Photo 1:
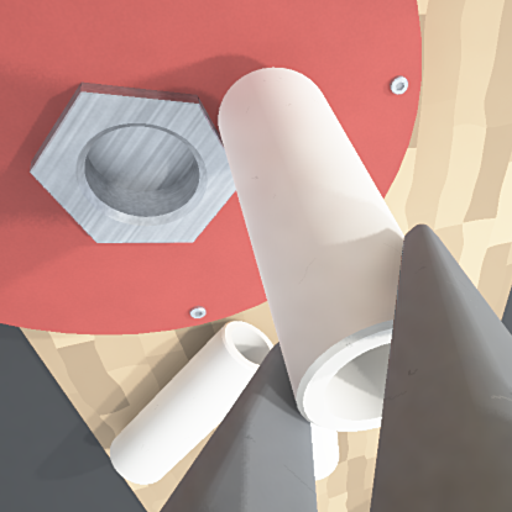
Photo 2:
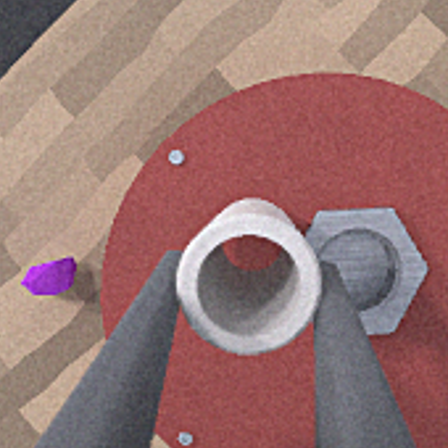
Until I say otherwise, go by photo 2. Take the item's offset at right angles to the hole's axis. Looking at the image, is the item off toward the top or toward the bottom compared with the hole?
It's off toward the top of the image.
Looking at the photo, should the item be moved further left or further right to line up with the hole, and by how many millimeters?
Further right, 38.3 mm
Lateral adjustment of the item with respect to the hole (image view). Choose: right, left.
Right
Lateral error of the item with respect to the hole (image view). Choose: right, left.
Left
